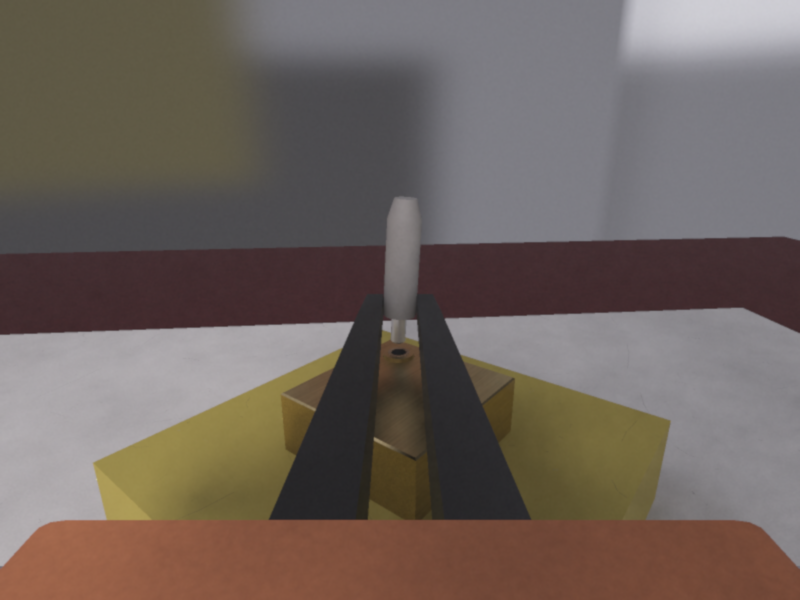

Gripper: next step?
Tilt the held plug's top 3° to the left, pivoting on its tip. Move the held plug 0.0043 m toward the viewer. Then push it straight in.
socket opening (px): (398, 352)
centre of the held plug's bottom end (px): (397, 341)
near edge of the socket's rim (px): (398, 355)
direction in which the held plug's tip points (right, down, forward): [-0.05, 0.95, 0.32]
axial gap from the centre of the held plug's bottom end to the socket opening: 0.0022 m
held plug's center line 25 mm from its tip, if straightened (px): (397, 277)
